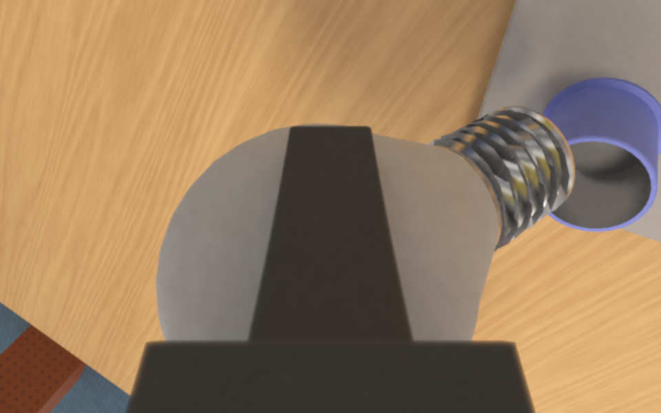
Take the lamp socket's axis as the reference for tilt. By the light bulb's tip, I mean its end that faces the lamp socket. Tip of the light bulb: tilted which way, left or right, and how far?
27° to the right

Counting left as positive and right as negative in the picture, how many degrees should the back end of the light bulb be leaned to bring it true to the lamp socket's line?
-27°

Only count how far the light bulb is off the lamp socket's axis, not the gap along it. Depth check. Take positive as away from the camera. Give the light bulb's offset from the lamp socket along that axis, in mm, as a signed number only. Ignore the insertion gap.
-17

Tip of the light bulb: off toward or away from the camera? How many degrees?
Away, 2°

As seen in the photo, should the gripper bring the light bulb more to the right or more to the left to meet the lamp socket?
It should bring it more to the right.
